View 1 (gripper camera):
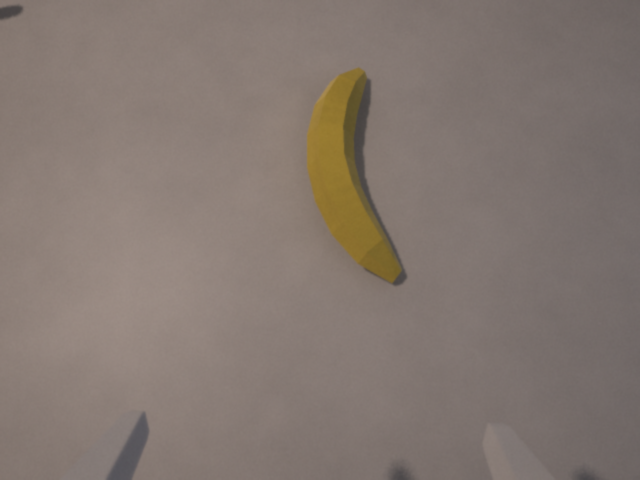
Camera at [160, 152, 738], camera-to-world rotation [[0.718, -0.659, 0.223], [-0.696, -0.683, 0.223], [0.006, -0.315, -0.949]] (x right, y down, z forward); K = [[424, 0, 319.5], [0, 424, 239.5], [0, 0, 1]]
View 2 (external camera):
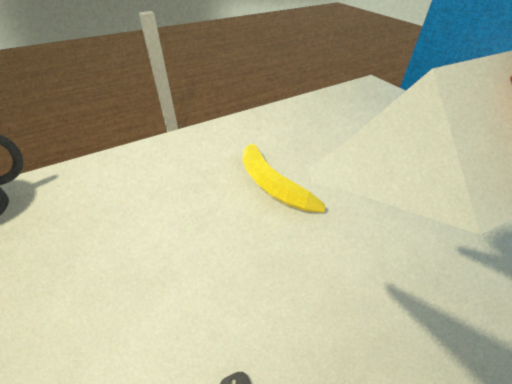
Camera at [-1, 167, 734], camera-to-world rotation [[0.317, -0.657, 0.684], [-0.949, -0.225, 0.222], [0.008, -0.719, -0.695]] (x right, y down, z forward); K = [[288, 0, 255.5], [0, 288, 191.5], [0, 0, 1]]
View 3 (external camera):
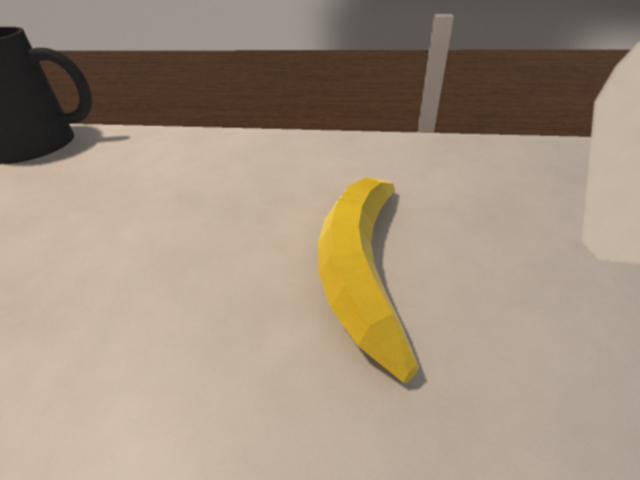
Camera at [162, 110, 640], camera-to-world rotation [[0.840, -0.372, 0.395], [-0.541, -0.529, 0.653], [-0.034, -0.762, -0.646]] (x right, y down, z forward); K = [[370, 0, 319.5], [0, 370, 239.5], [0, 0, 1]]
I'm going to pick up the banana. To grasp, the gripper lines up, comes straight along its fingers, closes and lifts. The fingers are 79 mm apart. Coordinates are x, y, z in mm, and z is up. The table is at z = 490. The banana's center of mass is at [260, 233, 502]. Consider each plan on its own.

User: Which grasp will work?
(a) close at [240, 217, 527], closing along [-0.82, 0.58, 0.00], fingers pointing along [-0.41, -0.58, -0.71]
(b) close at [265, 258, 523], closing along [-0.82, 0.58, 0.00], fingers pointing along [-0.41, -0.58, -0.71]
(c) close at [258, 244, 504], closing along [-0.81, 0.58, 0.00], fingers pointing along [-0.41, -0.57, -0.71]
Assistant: (c)

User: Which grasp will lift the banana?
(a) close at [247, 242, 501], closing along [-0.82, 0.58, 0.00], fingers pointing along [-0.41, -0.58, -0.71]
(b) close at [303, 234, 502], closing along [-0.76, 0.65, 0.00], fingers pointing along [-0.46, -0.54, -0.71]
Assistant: (a)

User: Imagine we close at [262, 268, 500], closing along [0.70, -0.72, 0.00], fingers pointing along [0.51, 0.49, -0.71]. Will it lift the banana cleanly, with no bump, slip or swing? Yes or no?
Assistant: Yes
